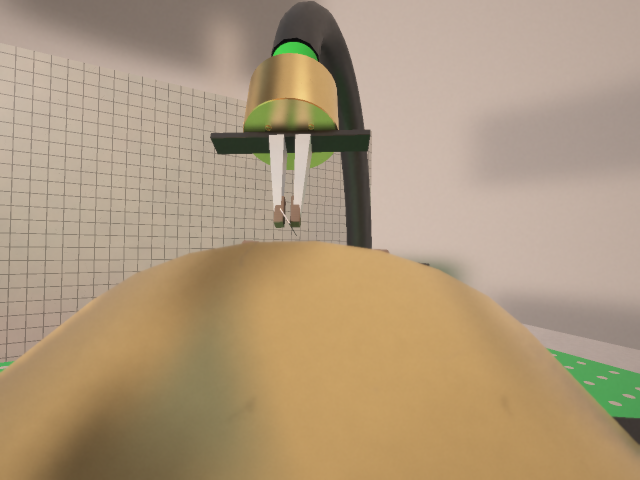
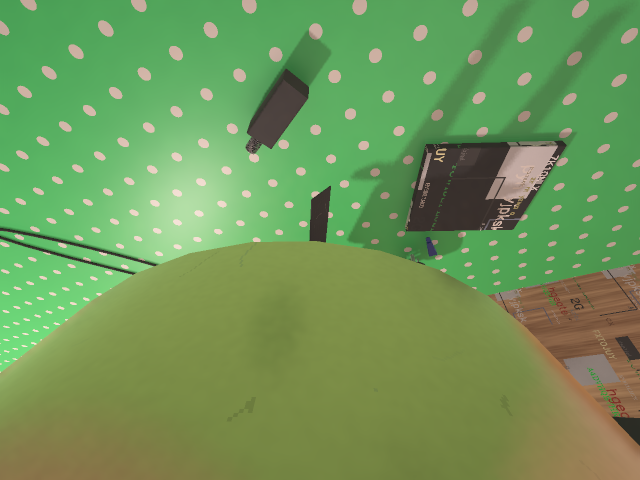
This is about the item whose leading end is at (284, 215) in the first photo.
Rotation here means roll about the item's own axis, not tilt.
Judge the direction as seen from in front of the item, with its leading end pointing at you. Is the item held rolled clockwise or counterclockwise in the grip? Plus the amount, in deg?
32° counterclockwise
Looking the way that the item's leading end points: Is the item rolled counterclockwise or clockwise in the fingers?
Clockwise
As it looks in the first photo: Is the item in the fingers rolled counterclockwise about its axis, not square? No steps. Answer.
Yes
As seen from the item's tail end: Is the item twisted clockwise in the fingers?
Yes
